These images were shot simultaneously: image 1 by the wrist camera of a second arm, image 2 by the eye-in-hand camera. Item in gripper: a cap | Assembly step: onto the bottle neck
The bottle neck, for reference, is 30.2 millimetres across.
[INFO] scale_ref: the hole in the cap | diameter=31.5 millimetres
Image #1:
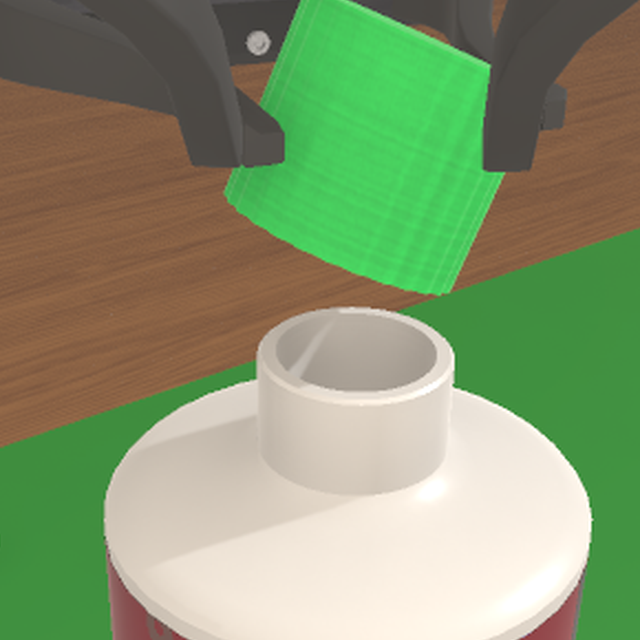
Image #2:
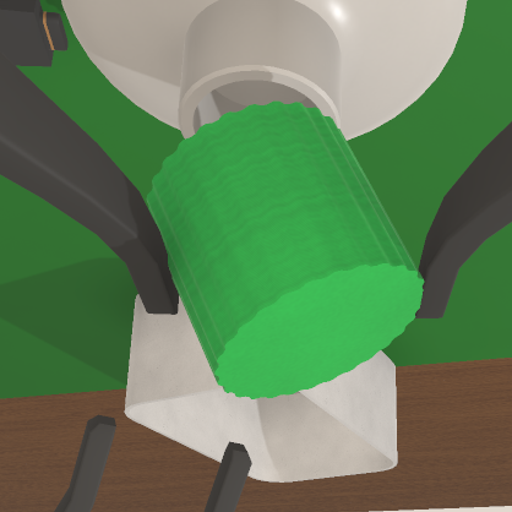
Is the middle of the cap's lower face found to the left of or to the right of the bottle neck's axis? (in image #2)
Left
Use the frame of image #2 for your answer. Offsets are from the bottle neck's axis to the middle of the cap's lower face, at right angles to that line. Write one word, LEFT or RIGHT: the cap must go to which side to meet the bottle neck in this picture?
RIGHT
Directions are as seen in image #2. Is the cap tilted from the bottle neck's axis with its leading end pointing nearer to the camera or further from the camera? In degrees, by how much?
4.6 deg further
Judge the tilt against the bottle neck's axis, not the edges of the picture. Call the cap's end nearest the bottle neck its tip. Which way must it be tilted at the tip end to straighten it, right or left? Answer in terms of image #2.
right
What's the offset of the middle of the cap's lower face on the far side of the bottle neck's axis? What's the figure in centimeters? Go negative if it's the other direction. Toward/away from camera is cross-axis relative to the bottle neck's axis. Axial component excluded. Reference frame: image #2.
-0.51
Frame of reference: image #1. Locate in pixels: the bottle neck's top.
(356, 350)
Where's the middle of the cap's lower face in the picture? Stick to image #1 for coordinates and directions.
(339, 239)
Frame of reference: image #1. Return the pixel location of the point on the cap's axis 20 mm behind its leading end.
(392, 115)
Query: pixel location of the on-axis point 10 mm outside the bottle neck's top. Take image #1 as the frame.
(359, 291)
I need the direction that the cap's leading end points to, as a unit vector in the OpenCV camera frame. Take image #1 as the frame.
[-0.40, 0.88, 0.26]
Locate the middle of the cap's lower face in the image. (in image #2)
(248, 186)
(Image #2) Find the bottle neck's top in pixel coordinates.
(259, 129)
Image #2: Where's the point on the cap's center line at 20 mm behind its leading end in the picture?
(293, 278)
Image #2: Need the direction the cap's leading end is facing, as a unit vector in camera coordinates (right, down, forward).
[-0.40, -0.86, 0.31]
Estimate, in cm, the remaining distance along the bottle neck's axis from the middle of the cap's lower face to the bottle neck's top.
1.64 cm
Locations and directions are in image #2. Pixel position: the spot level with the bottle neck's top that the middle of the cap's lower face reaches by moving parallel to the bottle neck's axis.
(252, 109)
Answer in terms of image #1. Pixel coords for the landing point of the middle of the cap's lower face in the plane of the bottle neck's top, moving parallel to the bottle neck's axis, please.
(336, 336)
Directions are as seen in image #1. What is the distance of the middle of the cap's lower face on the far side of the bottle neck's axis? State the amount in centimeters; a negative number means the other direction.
0.43
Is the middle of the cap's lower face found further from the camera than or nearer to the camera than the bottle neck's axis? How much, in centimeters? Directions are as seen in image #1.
0.43 cm further
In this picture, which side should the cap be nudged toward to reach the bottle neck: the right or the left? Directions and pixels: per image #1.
It should be nudged toward the right.
